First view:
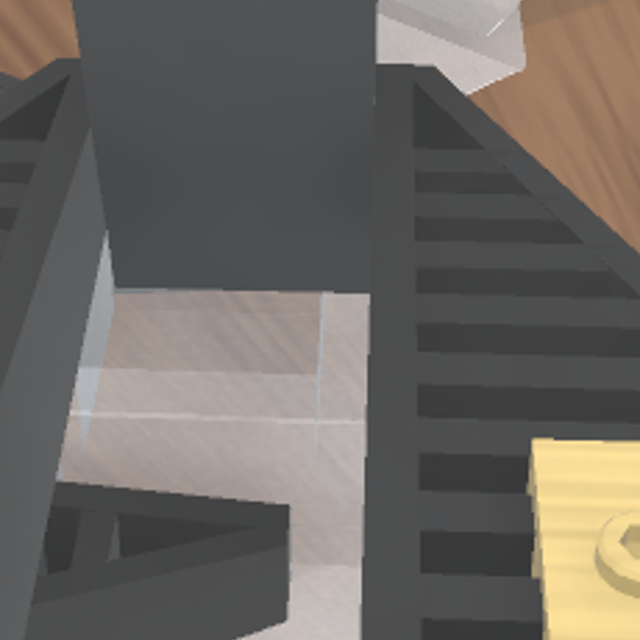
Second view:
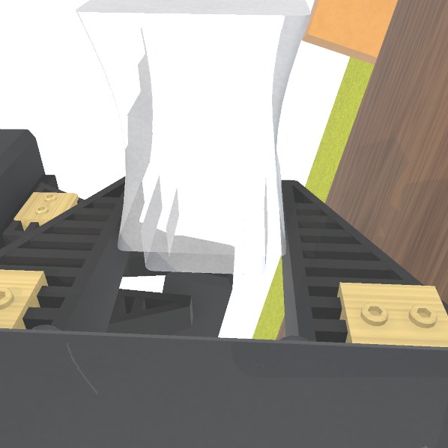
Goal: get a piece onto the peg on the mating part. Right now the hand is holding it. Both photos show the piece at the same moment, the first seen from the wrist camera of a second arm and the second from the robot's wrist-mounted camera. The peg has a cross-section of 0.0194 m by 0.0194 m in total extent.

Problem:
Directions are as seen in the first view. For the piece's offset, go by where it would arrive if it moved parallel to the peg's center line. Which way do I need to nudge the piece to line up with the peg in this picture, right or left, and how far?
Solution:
Right, 4 mm
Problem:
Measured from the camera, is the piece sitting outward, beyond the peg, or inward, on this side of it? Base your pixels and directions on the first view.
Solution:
Outward
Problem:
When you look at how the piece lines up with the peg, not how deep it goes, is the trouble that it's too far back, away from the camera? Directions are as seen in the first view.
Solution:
Yes
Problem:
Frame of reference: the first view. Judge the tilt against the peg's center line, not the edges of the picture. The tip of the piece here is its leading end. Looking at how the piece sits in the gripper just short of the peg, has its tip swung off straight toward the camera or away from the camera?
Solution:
Its tip has swung 11.5° away from the camera.
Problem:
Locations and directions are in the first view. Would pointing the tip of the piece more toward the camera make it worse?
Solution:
No
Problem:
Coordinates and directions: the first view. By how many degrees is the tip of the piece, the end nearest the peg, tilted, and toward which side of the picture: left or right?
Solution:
2.3° to the right
